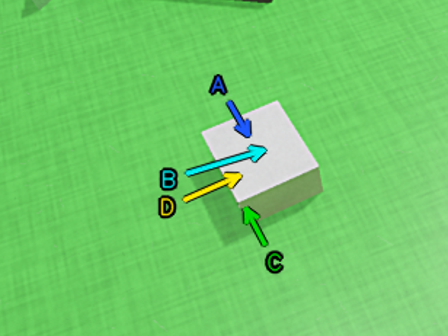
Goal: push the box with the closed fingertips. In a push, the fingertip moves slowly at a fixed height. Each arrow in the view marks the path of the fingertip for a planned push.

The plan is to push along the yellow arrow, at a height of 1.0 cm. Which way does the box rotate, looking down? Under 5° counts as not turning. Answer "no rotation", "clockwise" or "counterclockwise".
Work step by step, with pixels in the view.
The push goes from (185, 199) to (238, 176).
In the view, it goes mostly right.
The center of mass is at (263, 162).
The push's line passes through the center of mass.
Pushing right, through the center of mass, slides it with almost no turn.
Answer: no rotation
